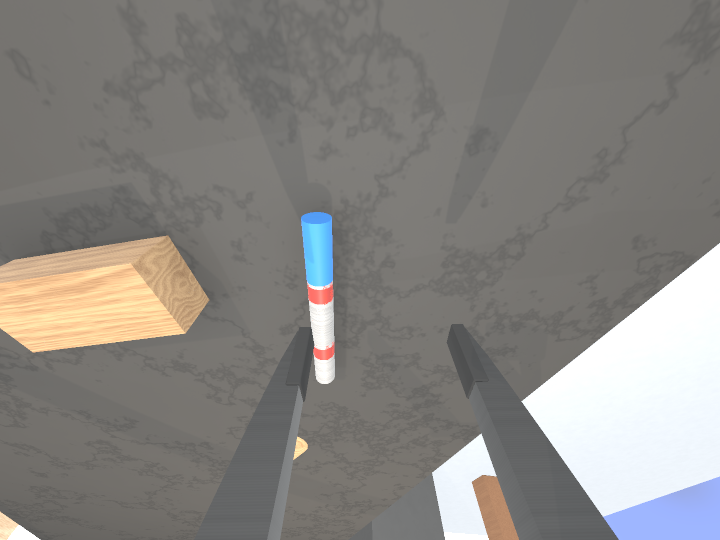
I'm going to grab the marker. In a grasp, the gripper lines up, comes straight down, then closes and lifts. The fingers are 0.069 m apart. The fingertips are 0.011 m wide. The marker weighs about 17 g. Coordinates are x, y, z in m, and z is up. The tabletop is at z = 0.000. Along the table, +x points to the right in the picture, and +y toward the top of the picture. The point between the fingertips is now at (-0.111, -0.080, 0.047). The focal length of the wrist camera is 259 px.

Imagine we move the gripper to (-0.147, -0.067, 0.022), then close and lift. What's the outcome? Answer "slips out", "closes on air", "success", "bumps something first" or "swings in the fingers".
closes on air
